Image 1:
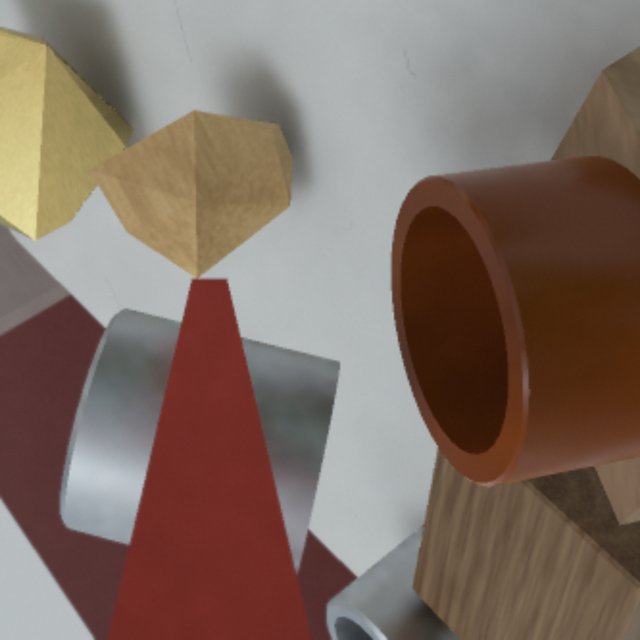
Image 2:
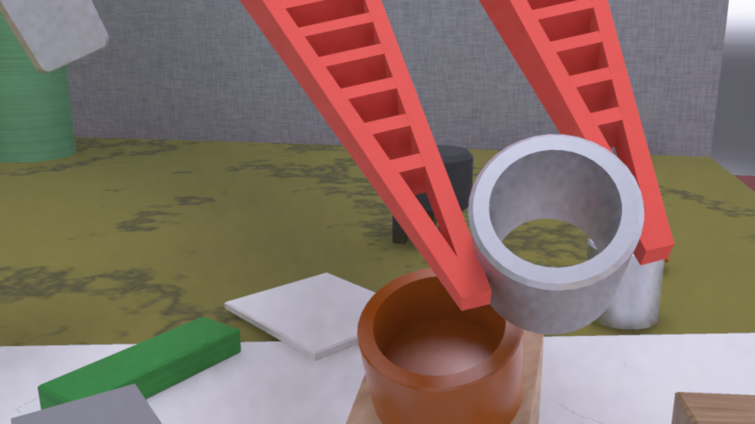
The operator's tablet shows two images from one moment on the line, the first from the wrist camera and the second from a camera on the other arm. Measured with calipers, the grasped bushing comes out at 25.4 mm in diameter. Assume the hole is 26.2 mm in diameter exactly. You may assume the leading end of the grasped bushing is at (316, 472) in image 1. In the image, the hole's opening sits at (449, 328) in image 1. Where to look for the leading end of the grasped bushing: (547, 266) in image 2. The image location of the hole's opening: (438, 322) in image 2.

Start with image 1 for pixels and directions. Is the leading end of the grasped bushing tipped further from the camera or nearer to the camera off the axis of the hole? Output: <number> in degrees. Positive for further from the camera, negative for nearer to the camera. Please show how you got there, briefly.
If it were straight, the grasped bushing would be seen about 74° from end-on
It's seen about 88° from end-on
Its tail end leans 88 - 74 = 14° further from the camera, so its leading end points nearer to the camera
Answer: -14

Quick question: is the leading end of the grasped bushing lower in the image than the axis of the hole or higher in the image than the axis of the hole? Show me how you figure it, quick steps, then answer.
Leading end at (316, 472), hole at (449, 328)
Gap along the axis ≈ 12.7 mm
Pushed straight in, it lands at (418, 453)
Its miss has a component of 118.0 px toward the bottom of the picture
Scale that way ≈ 9.33 px/mm
Offset = 118.0 / 9.33 = 12.6 mm
Answer: Lower

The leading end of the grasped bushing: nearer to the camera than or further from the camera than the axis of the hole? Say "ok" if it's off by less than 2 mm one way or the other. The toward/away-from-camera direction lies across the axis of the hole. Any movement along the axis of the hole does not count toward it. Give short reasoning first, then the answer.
Image 1: leading end at (316, 472), hole at (449, 328)
Image 2: leading end at (547, 266), hole at (438, 322)
Let g be the gap along the axis, d the offset away from image 1's camera, and s the offset downward in image 1
s ≈ 12.7 mm
In image 1 it looks 18.0 mm out along the axis: 0.92 g + 0.39 d - 0.02 s = 18.0
In image 2 it looks 20.9 mm across the axis (right is positive): 0.76 d + 0.64 s = 20.9
Solving: g = 12.7 mm, d = 16.8 mm
Answer: Further

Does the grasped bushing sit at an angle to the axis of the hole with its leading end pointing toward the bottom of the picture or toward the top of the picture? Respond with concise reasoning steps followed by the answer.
Leading end at (316, 472)
20 mm back along its center line: (148, 428)
If it were straight, that would be at (145, 504)
The difference has a component of 73.5 px toward the top of the picture
At about 9.25 px/mm, that's 73.5 / 9.25 = 7.9 mm
Its tail end leans asin(7.9 / 20) = 23° that way, so its leading end points toward the bottom of the picture
Answer: Down
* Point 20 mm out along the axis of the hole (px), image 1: (271, 356)
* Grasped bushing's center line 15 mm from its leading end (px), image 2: (550, 235)
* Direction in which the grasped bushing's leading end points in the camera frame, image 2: [0.18, 0.39, 0.90]
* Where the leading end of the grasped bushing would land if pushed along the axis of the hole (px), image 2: (546, 314)

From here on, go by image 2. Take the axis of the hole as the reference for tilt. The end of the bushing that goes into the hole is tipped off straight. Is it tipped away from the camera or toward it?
away

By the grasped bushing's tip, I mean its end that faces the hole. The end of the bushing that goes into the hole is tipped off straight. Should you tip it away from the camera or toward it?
toward
